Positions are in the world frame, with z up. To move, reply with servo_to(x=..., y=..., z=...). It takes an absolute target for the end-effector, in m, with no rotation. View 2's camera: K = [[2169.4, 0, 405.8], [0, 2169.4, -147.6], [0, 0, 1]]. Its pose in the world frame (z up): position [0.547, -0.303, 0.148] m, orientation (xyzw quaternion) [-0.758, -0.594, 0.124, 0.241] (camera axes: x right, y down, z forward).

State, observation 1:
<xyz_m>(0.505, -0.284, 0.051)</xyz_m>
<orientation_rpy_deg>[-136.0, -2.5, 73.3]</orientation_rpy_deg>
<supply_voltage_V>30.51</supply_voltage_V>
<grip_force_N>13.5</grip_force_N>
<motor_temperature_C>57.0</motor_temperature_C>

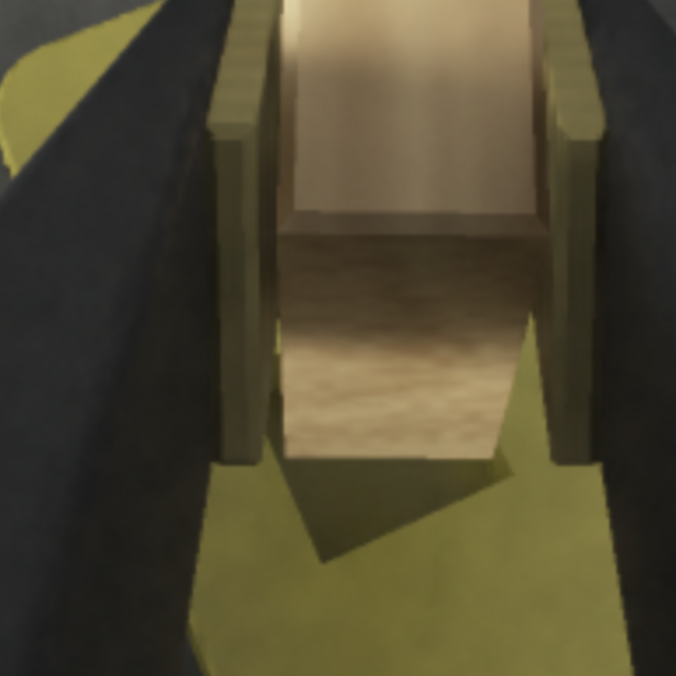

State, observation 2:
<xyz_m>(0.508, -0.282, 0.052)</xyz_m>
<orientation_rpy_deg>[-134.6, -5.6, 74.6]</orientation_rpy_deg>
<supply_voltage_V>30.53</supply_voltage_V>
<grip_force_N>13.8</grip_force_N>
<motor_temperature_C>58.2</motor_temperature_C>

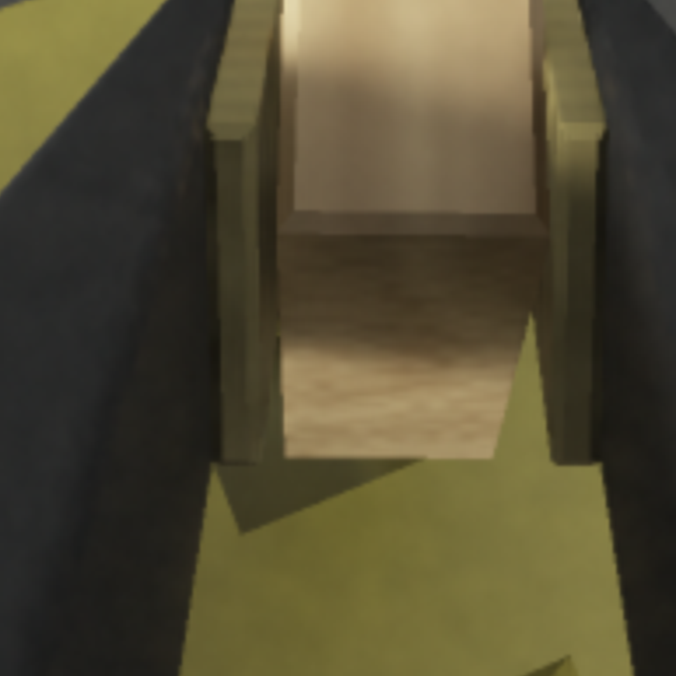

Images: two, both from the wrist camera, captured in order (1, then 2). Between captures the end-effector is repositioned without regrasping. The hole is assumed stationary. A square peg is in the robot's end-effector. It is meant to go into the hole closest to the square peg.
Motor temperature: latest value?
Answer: 58.2 C
